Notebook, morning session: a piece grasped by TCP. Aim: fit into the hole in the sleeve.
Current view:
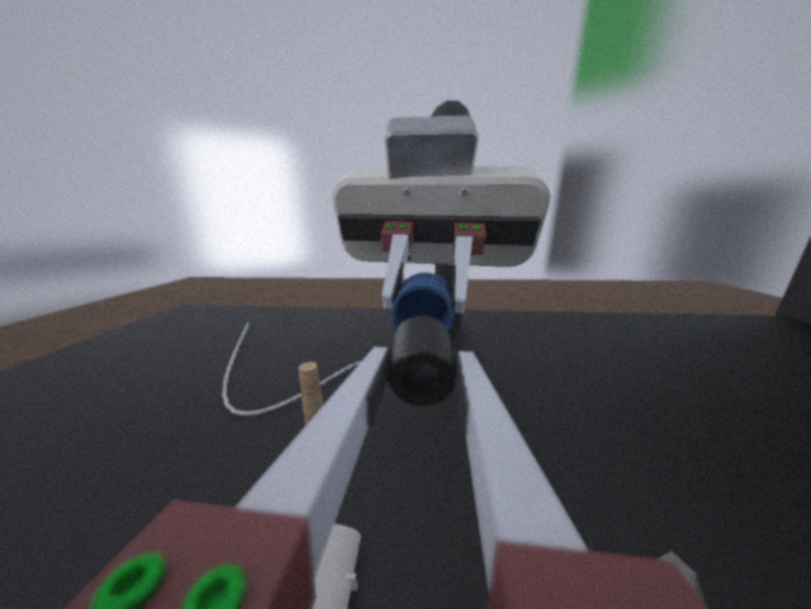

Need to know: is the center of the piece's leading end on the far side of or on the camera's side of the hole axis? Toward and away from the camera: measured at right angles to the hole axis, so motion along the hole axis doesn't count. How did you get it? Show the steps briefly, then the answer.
Leading end at (421, 340), hole at (421, 316)
Gap along the axis ≈ 14.1 mm
Pushed straight in, it lands at (423, 327)
Its miss has a component of 11.4 px away from the camera
Scale that way ≈ 2.38 px/mm
Offset = 11.4 / 2.38 = 4.8 mm
Answer: Far side
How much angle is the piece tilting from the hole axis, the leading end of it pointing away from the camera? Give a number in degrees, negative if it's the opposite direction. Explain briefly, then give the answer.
If it were straight, the piece would be seen about 22° from end-on
It's seen about 30° from end-on
Its tail end leans 30 - 22 = 8° away from the camera, so its leading end points towards the camera
Answer: -8
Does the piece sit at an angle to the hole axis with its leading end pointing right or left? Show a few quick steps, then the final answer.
Leading end at (421, 340)
20 mm back along its center line: (421, 376)
If it were straight, that would be at (418, 367)
The difference has a component of 5.0 px right
At about 3.56 px/mm, that's 5.0 / 3.56 = 1.4 mm
Its tail end leans asin(1.4 / 20) = 4° that way, so its leading end points left
Answer: Left
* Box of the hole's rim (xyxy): [394, 289, 449, 341]
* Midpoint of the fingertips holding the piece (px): (422, 360)
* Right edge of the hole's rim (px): (449, 320)
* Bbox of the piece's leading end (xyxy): [394, 316, 449, 363]
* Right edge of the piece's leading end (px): (448, 344)
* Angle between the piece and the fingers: 9°
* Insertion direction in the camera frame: [0.11, -0.24, 0.96]
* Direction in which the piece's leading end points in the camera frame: [0.06, -0.38, 0.92]
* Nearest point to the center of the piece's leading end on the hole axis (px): (419, 327)
